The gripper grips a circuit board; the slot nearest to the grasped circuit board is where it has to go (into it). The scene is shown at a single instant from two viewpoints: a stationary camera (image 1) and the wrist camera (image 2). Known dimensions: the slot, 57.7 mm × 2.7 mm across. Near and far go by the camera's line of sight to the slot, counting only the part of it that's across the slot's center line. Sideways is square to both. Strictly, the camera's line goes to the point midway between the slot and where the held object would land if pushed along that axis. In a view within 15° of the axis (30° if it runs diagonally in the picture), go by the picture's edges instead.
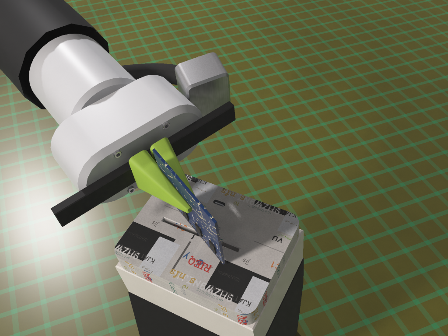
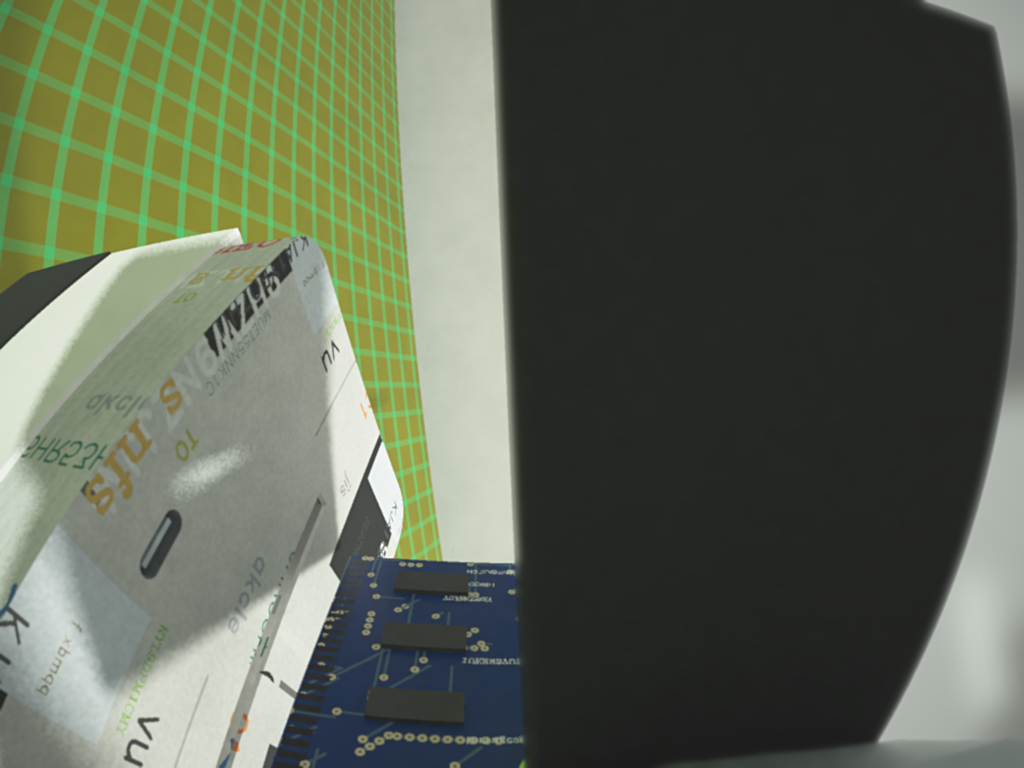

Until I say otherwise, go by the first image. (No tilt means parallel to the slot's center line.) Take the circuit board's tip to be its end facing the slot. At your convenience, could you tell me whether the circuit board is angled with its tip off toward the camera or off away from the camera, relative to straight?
Away
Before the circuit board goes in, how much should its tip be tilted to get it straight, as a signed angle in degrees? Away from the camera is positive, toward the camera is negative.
-11.4°
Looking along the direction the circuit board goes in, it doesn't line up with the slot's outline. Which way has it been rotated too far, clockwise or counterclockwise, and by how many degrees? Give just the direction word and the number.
clockwise 24.8
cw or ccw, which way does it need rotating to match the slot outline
ccw
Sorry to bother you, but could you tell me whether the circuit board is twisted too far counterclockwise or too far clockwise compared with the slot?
Clockwise
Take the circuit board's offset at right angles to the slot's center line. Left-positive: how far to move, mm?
-1.0 mm
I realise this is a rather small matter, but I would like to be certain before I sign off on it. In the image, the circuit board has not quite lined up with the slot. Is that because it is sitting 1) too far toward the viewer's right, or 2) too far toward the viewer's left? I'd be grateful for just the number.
2
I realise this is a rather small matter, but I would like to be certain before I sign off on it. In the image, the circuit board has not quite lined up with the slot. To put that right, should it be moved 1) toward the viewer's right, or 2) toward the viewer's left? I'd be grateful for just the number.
1
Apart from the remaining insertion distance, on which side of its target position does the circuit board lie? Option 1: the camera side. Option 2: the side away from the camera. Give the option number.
1
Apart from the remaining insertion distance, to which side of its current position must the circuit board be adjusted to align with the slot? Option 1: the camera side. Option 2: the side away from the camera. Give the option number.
2
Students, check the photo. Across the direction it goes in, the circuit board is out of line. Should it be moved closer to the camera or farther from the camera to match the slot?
Farther
